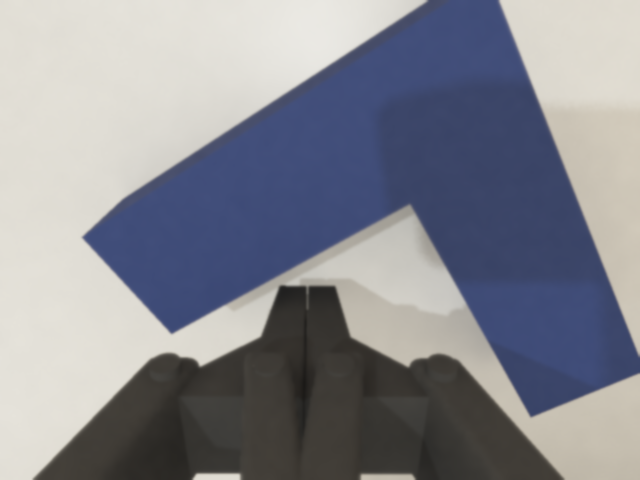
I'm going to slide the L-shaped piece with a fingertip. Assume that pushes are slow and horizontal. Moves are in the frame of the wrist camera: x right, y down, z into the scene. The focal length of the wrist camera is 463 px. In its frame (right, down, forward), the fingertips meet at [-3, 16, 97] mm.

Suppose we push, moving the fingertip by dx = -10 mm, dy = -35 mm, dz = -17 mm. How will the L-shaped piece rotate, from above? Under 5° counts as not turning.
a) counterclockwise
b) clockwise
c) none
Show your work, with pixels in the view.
The push goes from [307, 318] to [244, 131].
In the view, it goes mostly up.
The center of mass is at [402, 215].
The push's line passes left of the center of mass.
Pushing up, left of the center of mass, turns it clockwise.
Answer: b

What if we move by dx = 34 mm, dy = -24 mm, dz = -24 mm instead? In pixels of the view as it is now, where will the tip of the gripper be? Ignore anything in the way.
[520, 194]

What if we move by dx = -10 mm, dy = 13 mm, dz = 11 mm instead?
[263, 365]

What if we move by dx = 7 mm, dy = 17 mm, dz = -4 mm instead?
[341, 405]
